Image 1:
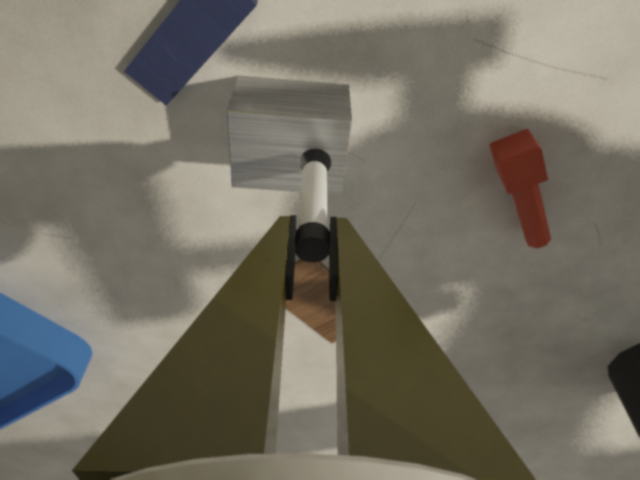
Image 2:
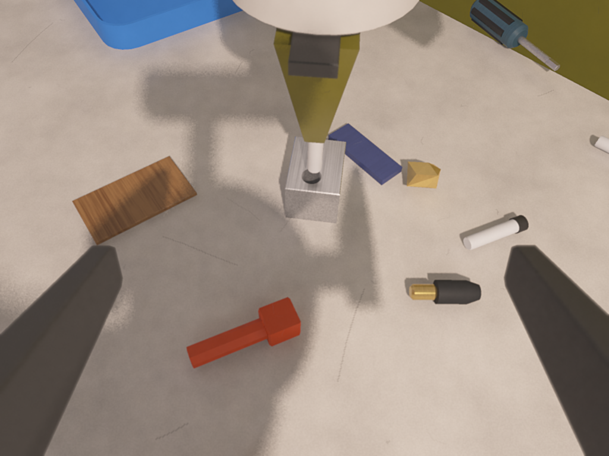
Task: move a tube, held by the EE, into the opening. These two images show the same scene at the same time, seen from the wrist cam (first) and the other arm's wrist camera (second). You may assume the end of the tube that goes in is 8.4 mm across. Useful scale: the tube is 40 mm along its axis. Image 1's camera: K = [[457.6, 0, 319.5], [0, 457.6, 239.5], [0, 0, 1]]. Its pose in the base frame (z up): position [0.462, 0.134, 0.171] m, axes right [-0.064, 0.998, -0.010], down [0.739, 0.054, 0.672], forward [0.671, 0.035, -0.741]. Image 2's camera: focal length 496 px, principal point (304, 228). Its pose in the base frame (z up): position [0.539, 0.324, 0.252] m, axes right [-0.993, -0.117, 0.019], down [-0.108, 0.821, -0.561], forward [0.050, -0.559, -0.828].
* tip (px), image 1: (314, 170)
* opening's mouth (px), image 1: (315, 162)
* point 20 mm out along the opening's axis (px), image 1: (314, 195)
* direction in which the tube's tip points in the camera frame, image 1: [0.01, -0.67, 0.74]
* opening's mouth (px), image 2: (311, 176)
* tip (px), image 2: (314, 168)
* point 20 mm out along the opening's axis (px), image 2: (312, 152)
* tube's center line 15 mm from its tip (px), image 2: (315, 150)
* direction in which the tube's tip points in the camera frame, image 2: [-0.02, 0.56, 0.83]
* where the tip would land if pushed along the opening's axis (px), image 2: (313, 176)
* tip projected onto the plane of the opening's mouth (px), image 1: (315, 159)
